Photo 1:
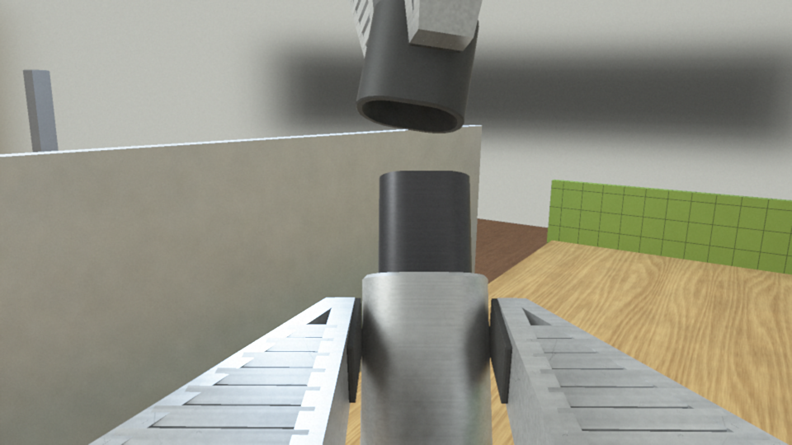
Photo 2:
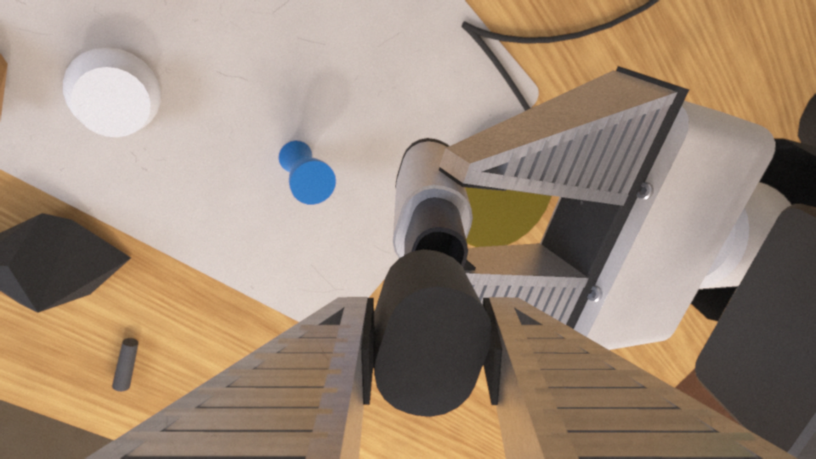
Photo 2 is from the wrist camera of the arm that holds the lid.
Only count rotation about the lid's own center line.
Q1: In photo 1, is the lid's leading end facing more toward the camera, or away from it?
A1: toward
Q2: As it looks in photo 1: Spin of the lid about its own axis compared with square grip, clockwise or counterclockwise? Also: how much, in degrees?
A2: counterclockwise, 17°
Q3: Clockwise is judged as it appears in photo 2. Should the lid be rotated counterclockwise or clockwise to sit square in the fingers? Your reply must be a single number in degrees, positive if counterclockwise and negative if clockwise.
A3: +17
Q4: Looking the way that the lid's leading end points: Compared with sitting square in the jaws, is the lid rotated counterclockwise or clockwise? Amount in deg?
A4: clockwise, 17°
